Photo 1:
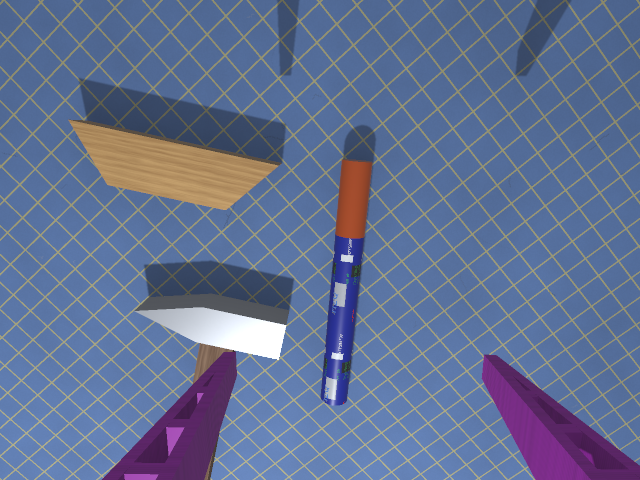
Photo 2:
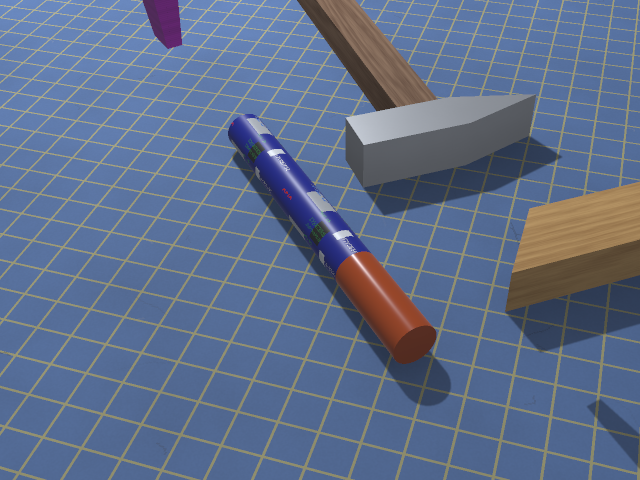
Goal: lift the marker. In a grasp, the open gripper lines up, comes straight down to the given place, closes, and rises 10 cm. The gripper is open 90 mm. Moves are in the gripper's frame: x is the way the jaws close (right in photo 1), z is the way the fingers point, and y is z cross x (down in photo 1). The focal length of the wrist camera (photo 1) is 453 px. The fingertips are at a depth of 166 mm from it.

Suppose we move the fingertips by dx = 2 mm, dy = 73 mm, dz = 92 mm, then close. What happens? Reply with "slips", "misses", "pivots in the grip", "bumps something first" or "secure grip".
secure grip

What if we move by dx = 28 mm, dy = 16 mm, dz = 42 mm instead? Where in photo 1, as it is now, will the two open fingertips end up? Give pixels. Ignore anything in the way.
(316, 351) and (510, 353)

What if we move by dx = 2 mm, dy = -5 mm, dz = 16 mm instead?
(249, 332) and (476, 334)
